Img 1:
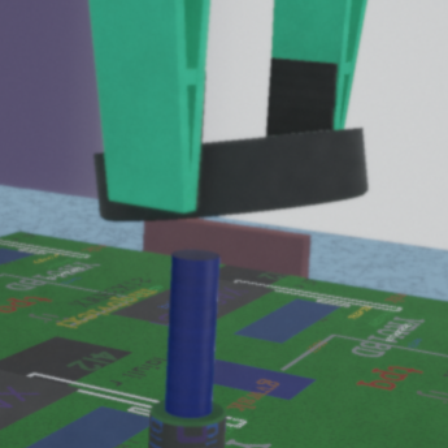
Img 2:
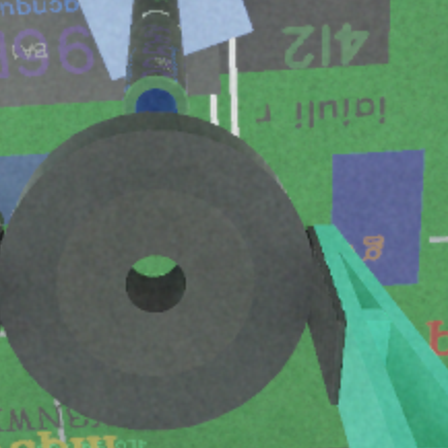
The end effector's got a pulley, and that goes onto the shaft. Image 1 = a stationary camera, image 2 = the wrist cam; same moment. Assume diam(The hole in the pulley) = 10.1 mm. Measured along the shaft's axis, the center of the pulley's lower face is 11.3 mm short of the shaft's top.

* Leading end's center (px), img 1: [234, 206]
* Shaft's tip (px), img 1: [195, 254]
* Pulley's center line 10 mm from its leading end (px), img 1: [229, 155]
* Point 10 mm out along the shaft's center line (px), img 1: [198, 206]
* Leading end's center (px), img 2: [153, 250]
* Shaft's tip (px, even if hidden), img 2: [156, 177]
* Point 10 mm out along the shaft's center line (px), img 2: [156, 205]
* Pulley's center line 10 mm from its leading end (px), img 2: [155, 275]
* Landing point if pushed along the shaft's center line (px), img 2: [153, 216]
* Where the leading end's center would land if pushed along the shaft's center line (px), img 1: [231, 261]

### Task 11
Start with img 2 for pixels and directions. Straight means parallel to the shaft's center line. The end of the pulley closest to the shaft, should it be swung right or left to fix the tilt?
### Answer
It should be swung right.

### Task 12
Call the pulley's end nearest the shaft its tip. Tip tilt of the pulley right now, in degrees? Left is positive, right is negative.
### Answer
+2°

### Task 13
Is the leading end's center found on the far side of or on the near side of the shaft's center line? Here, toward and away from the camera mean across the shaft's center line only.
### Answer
Far side

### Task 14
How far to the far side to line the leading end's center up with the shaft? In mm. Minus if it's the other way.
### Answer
-9

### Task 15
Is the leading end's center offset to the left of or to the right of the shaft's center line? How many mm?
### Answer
Left, 1 mm

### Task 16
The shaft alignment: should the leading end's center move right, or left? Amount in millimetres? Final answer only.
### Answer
Right, 1 mm

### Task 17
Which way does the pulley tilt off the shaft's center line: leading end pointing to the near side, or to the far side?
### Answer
Far side

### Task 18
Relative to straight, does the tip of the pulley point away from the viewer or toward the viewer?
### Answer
away

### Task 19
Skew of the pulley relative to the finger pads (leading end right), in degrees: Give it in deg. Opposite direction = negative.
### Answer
-2
